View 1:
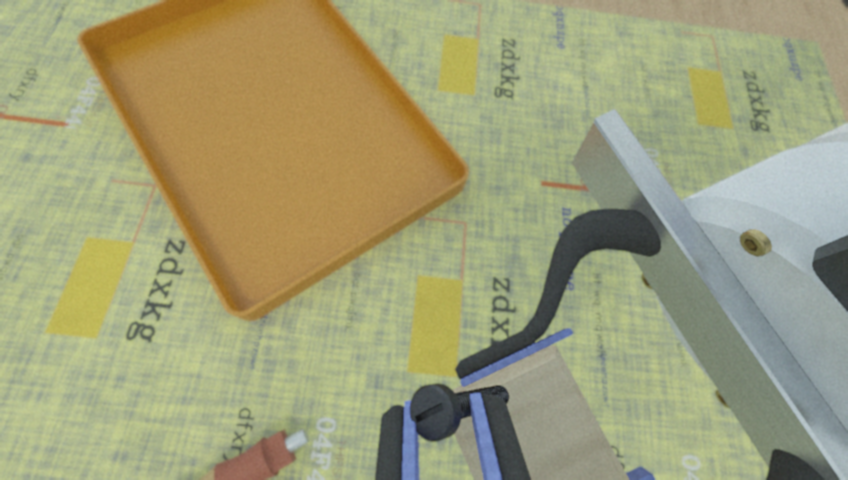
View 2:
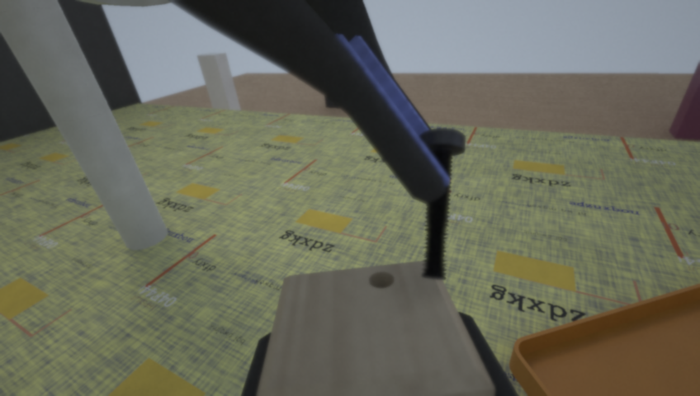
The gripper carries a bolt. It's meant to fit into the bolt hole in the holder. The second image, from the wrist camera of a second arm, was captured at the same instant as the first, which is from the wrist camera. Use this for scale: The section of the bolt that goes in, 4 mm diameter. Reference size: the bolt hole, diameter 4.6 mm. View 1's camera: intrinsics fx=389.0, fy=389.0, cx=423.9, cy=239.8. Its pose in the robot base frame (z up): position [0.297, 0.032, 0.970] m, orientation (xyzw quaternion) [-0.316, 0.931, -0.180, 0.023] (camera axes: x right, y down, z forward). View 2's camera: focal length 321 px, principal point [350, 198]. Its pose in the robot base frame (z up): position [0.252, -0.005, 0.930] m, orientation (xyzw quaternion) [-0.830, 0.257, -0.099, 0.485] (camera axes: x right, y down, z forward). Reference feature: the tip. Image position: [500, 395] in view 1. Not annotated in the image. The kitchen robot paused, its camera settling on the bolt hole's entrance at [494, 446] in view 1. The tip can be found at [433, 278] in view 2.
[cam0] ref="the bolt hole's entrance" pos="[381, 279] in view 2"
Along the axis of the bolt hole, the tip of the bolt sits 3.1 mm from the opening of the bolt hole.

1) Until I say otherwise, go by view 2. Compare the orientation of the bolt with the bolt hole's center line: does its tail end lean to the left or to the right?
right
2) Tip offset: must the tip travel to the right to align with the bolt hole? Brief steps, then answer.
Tip at [433, 278], bolt hole at [381, 279]
Gap along the axis ≈ 3.1 mm
Pushed straight in, it lands at [433, 293]
Its miss has a component of 51.4 px to the right
Scale that way ≈ 5.94 px/mm
Offset = 51.4 / 5.94 = 8.7 mm
Answer: no
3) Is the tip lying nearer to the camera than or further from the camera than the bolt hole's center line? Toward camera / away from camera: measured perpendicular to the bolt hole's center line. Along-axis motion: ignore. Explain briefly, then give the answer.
View 2: tip at [433, 278], bolt hole at [381, 279]
View 1: tip at [500, 395], bolt hole at [494, 446]
Let g be the gap along the axis, d the offset away from view 2's camera, and s the offset to the right in view 2
s ≈ 8.7 mm
In view 2 it looks -0.2 mm out along the axis: 0.78 g + 0.62 d - 0.06 s = -0.2
In view 1 it looks 6.1 mm across the axis (right is positive): -0.94 d + 0.33 s = 6.1
Solving: g = 3.1 mm, d = -3.4 mm
Answer: nearer
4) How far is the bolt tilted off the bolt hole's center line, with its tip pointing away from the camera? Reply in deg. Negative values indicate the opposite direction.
-33
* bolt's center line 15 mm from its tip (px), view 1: [460, 405]
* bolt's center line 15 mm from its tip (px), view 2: [438, 186]
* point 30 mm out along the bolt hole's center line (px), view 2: [368, 107]
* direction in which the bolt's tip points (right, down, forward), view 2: [-0.09, 0.99, -0.13]
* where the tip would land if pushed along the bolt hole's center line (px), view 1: [497, 394]
